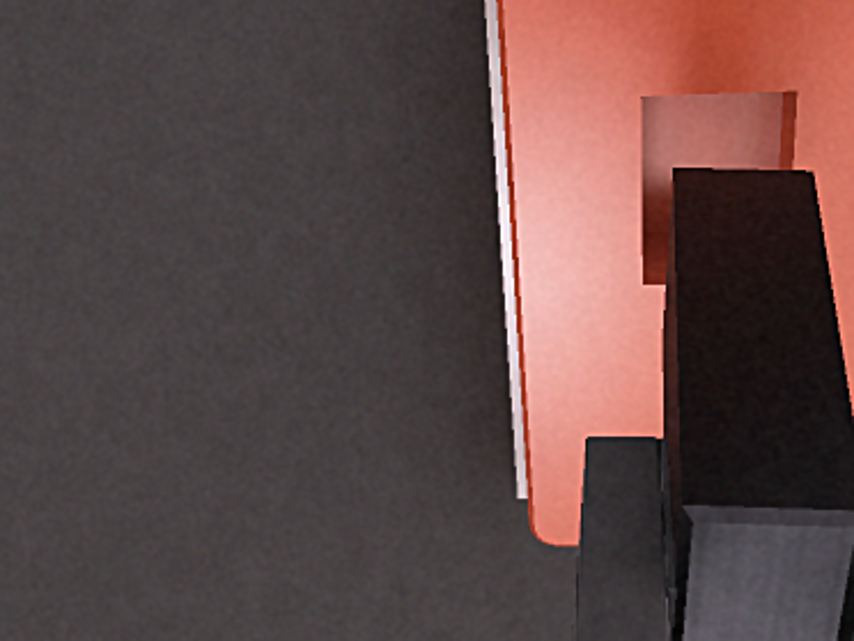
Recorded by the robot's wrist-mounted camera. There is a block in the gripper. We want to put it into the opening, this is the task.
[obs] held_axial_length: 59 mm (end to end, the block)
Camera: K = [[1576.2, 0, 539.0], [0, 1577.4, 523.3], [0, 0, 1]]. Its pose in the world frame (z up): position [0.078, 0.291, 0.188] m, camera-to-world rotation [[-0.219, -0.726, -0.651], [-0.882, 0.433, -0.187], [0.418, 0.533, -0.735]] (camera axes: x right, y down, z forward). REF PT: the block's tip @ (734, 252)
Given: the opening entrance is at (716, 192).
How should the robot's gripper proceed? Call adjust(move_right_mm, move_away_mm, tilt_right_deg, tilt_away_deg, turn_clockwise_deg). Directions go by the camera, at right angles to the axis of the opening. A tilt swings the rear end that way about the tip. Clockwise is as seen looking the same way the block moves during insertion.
adjust(-1.0, 2.3, 2, -4, -3)
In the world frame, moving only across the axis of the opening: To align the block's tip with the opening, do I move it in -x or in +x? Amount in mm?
-x, 2.3 mm
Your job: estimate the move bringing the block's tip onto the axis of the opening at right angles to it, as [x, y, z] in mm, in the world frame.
[-2.3, 1.0, -0.3]
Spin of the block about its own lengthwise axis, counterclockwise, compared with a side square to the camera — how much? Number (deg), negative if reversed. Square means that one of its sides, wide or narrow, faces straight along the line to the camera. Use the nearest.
-9
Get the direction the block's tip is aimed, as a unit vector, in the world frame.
[-0.02, -0.47, -0.88]
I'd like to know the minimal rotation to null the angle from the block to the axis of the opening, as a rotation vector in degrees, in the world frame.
[2, 3, -2]
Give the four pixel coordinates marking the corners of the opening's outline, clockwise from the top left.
(641, 96), (797, 90), (787, 281), (642, 285)
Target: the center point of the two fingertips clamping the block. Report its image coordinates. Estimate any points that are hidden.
(745, 482)
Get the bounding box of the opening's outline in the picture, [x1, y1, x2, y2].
[641, 90, 797, 285]
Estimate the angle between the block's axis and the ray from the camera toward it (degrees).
32°
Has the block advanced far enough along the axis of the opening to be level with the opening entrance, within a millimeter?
No
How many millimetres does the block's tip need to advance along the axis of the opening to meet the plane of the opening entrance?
21.1 mm
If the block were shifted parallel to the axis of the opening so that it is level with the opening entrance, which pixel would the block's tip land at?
(722, 174)
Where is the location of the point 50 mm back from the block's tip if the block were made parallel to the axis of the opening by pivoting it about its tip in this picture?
(774, 512)
